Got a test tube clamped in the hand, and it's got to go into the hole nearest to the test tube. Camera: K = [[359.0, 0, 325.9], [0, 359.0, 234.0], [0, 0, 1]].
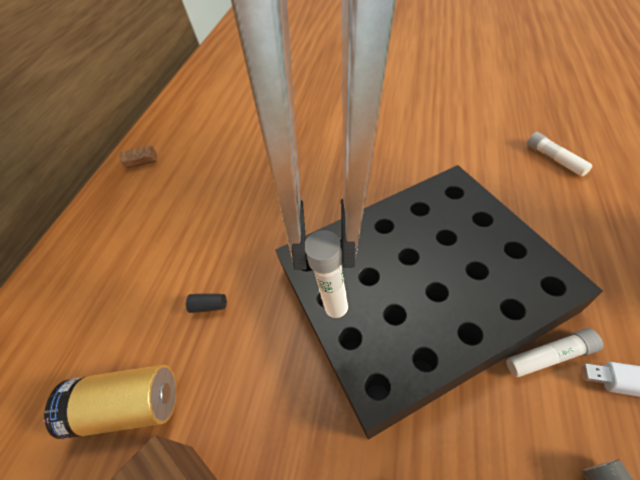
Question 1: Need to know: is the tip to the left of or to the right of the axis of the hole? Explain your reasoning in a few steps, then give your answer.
Tip at (336,307), hole at (350,338)
Gap along the axis ≈ 44.4 mm
Pushed straight in, it lands at (344,341)
Its miss has a component of 6.8 px left
Scale that way ≈ 1.71 px/mm
Offset = 6.8 / 1.71 = 4.0 mm
So: left
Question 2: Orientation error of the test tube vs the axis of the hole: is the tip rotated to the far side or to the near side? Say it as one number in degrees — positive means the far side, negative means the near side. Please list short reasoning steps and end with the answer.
If it were straight, the test tube would be seen about 26° from end-on
It's seen about 26° from end-on
Its back end leans 26 - 26 = 0°
So: 0
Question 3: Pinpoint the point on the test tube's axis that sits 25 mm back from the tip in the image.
(330,282)
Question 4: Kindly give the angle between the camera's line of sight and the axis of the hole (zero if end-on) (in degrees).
21
